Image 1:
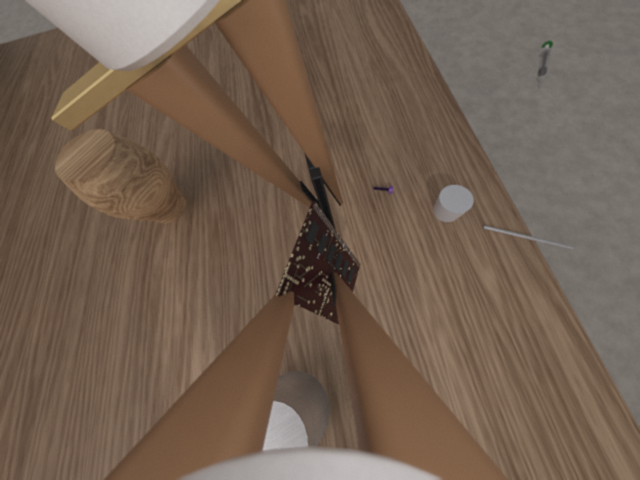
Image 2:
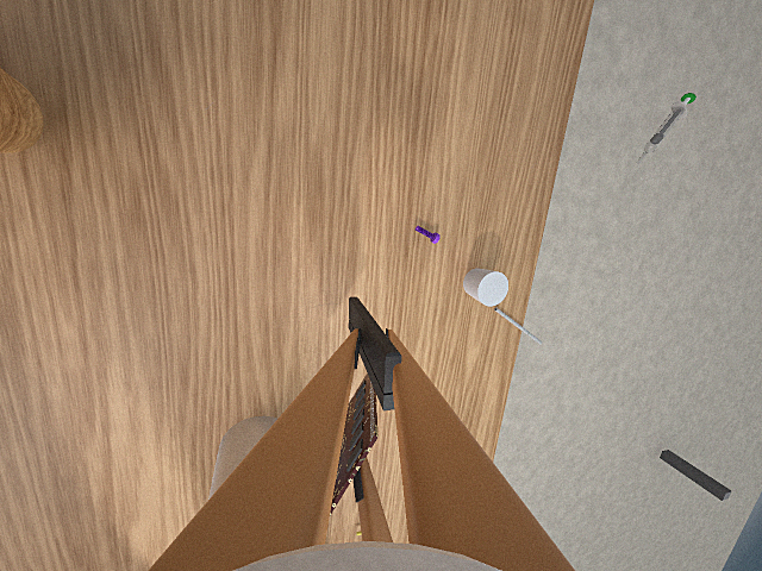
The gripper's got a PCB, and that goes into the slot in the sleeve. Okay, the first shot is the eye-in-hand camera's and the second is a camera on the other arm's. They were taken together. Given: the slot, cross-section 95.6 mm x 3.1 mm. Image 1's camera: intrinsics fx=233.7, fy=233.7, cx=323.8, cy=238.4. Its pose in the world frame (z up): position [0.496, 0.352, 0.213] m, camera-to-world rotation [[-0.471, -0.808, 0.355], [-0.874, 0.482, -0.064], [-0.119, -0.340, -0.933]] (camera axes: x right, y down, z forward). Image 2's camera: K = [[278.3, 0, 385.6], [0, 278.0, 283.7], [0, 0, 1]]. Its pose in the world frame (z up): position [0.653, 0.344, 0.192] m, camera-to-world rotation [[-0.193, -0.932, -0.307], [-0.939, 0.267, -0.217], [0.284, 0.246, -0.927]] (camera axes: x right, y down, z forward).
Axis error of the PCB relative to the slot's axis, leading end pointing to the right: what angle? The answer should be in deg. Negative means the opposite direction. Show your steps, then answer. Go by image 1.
Leading end at (341,239)
50 mm back along its center line: (319,308)
If it were straight, that would be at (361,310)
The difference has a component of 40.4 px to the left
At about 1.59 px/mm, that's 40.4 / 1.59 = 25.4 mm
Its back end leans asin(25.4 / 50) = 31° that way, so its leading end points to the right
Answer: +31
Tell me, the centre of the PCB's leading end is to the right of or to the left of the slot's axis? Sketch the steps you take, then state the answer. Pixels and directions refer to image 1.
Leading end at (341,239), slot at (328,219)
Gap along the axis ≈ 19.5 mm
Pushed straight in, it lands at (335,216)
Its miss has a component of 7.3 px to the right
Scale that way ≈ 1.34 px/mm
Offset = 7.3 / 1.34 = 5.4 mm
Answer: right
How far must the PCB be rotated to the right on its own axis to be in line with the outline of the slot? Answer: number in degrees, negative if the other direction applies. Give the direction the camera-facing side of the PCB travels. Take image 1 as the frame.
+15
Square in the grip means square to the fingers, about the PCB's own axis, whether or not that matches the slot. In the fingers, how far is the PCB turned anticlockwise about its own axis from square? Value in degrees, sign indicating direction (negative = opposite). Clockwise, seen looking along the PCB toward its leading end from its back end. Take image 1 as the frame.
+27
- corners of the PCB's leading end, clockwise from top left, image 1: (314,203), (316,203), (359,262), (358,262)
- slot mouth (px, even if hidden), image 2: (366,357)
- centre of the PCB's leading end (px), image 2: (375,389)
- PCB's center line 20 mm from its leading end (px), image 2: (357,418)
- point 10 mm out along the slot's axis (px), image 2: (365,373)
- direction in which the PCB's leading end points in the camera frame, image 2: [0.52, -0.85, 0.00]
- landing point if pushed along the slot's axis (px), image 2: (376,357)
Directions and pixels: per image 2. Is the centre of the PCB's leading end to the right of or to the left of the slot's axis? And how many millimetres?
5.7 mm right
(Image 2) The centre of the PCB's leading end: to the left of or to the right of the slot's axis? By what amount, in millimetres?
5.7 mm right
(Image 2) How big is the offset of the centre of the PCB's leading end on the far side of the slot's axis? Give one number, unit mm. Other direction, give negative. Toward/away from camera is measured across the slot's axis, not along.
-0.2
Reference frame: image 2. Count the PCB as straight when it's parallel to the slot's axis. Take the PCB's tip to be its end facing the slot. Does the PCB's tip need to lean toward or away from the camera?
It needs to lean toward the camera.
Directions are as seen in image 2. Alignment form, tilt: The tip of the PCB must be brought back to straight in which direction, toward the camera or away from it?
The tip must be brought back 9° toward the camera.
